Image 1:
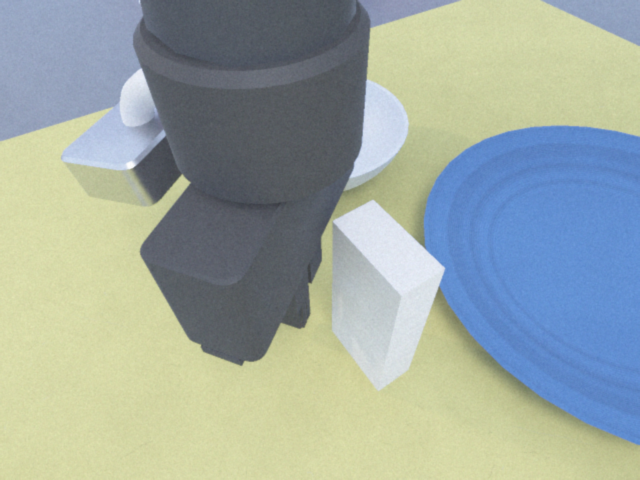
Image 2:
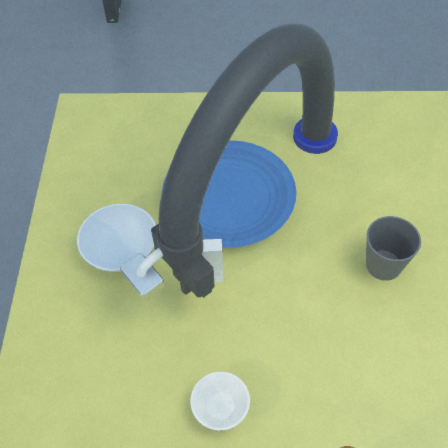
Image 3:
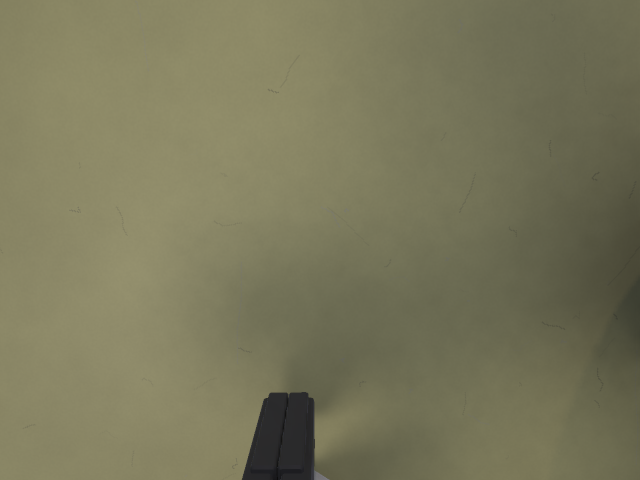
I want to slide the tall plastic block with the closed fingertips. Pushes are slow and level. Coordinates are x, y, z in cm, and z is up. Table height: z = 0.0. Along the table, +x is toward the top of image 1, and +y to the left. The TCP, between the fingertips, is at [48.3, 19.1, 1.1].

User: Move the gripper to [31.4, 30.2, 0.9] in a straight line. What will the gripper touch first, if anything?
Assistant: The bowl
